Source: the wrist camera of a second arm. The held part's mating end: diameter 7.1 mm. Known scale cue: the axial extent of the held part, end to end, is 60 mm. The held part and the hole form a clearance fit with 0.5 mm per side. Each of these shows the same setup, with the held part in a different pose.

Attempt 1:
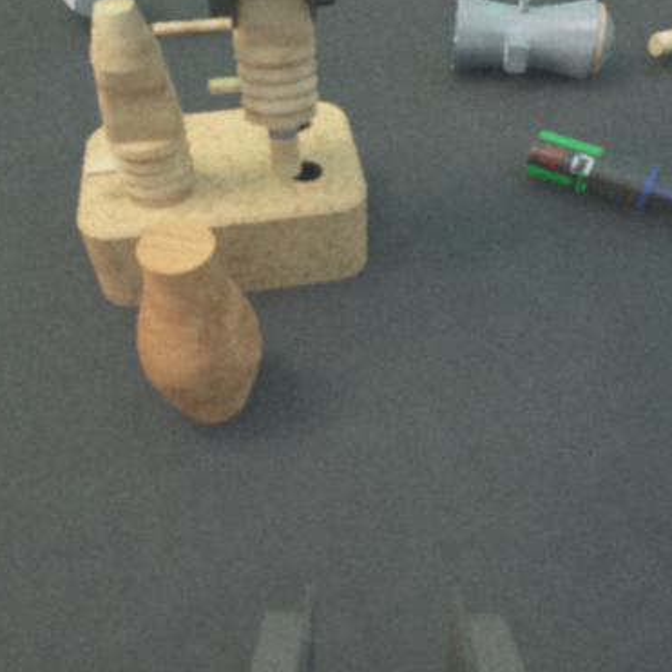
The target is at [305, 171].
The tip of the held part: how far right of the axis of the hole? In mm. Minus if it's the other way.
-5

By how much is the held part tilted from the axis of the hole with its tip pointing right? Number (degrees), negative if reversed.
0

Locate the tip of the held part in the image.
[286, 171]

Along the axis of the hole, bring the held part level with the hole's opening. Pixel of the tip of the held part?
[286, 173]

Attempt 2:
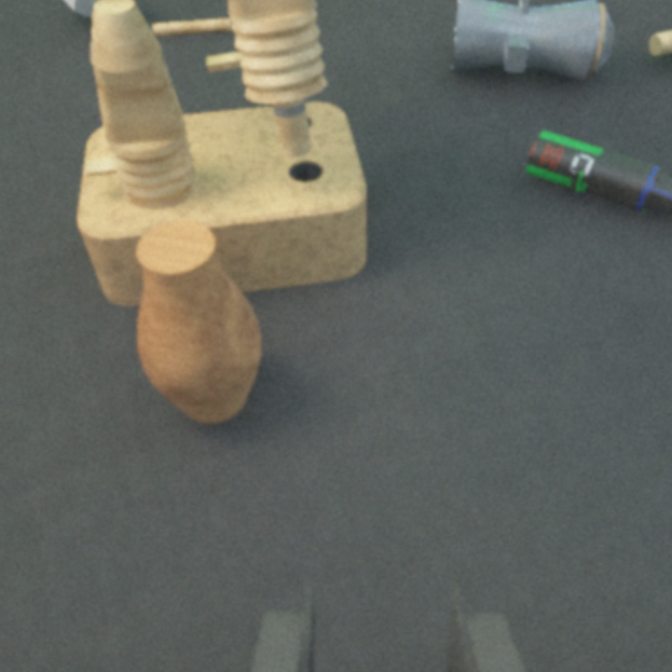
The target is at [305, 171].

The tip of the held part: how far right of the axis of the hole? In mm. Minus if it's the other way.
-2

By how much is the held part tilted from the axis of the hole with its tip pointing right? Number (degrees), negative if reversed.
5

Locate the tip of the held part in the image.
[297, 151]

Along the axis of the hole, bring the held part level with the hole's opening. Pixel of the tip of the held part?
[300, 189]

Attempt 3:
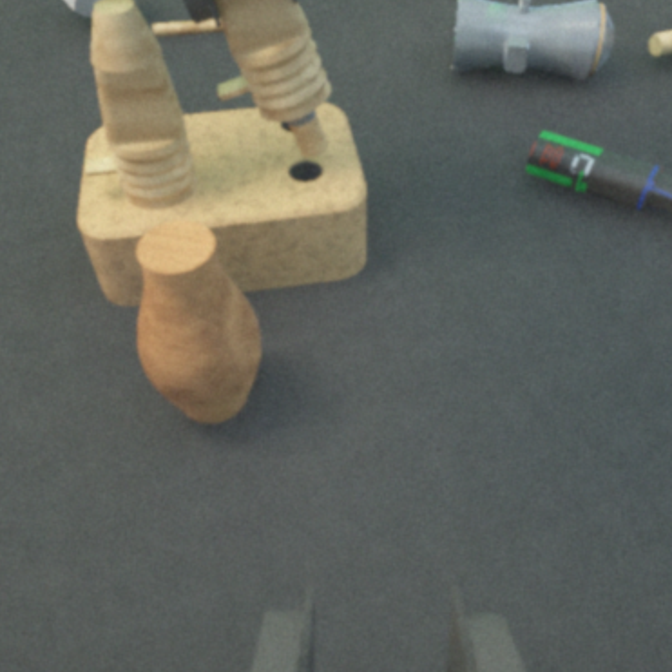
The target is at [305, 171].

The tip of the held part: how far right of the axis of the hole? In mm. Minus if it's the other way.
3

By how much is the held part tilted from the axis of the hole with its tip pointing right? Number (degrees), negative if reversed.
16

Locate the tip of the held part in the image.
[314, 148]

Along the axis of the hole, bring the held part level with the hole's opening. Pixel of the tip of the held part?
[315, 159]

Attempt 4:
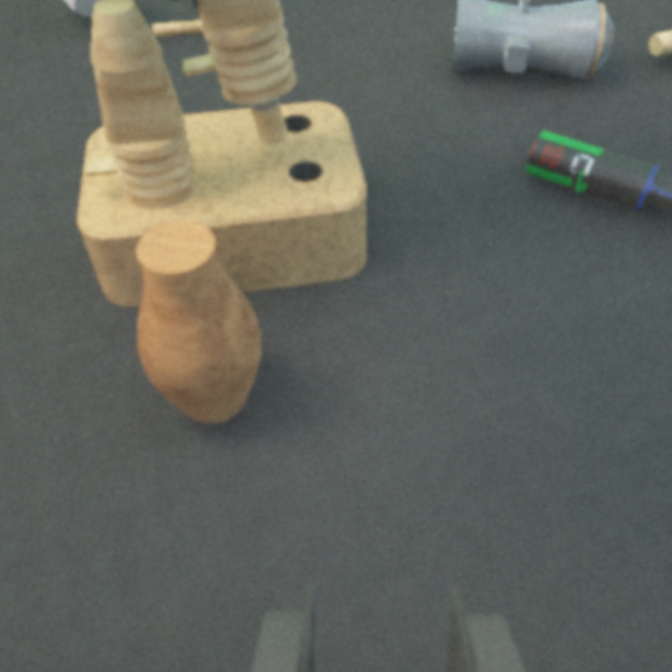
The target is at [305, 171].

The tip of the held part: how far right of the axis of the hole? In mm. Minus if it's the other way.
-7

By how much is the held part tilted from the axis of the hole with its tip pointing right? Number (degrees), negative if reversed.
7

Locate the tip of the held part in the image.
[273, 136]

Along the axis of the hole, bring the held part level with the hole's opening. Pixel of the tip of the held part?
[275, 151]

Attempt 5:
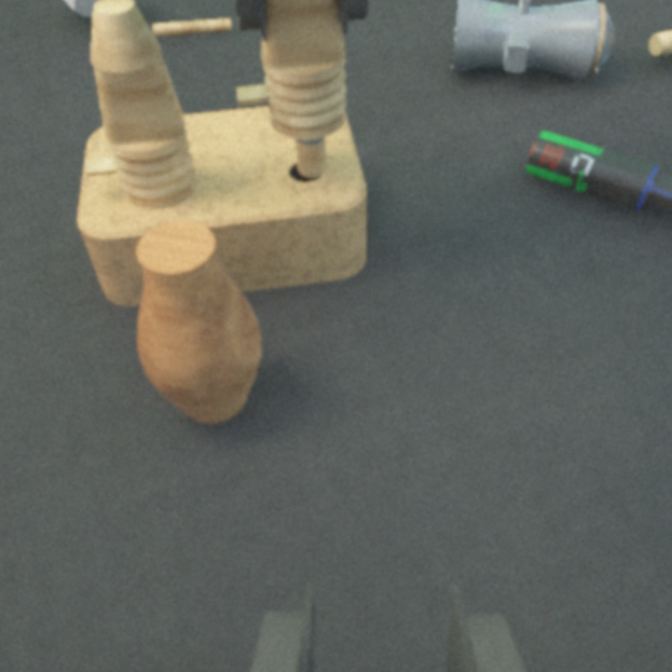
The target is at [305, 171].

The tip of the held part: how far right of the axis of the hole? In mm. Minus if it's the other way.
2

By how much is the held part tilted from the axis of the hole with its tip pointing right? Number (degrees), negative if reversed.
1

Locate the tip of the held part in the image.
[312, 168]

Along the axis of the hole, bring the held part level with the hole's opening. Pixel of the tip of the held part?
[312, 169]
